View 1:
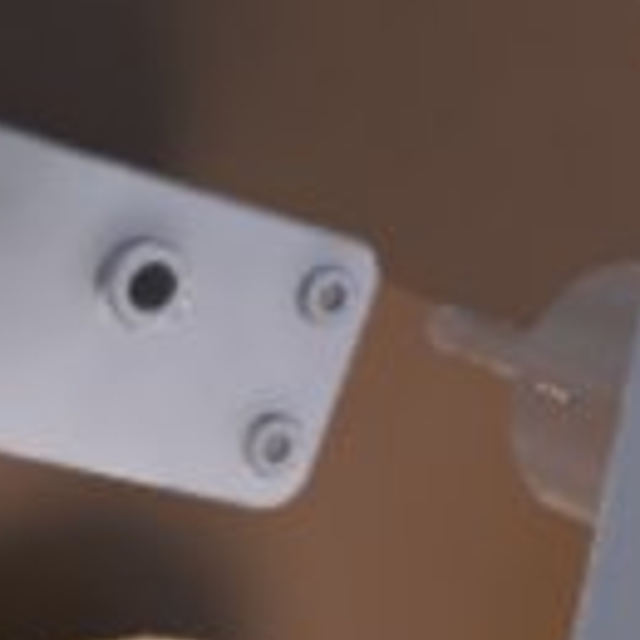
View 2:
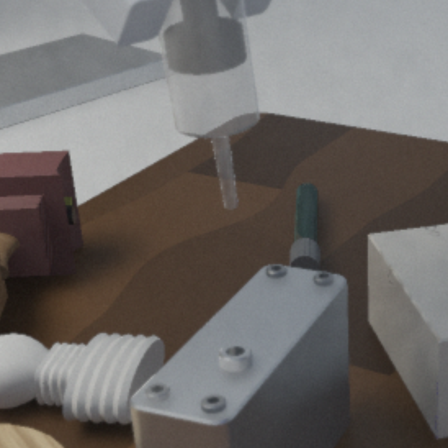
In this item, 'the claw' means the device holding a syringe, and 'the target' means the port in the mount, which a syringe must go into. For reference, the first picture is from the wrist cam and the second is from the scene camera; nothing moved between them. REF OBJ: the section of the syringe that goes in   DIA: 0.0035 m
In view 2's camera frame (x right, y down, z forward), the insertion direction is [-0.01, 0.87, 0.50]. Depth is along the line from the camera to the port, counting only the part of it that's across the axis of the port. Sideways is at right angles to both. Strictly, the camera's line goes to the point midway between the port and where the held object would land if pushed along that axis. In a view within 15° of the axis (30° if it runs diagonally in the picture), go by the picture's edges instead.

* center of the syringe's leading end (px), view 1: (442, 325)
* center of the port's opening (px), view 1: (152, 286)
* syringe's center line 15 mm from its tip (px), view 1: (570, 373)
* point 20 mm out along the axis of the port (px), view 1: (263, 325)
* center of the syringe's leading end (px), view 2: (231, 206)
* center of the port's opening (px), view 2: (235, 351)
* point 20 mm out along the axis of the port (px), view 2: (228, 272)
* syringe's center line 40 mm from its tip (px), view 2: (200, 16)
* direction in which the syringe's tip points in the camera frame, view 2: [0.05, 0.83, 0.56]
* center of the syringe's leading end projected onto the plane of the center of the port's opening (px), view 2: (243, 362)
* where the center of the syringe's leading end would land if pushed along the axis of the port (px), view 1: (209, 253)

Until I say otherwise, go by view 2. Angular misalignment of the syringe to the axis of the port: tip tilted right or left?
right

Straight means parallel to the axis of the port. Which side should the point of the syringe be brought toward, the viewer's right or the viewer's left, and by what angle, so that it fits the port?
The viewer's left, 4°

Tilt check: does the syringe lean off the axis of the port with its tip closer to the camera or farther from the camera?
farther

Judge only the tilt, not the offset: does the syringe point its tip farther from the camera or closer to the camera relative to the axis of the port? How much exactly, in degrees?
farther, 4°

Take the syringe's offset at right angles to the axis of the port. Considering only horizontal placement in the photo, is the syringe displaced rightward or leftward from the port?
It's displaced rightward.

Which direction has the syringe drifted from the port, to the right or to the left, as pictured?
It has drifted to the right.

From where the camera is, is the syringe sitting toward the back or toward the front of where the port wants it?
front

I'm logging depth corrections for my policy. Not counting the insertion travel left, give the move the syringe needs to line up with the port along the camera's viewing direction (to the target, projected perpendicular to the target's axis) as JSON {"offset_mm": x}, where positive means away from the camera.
{"offset_mm": 5.2}
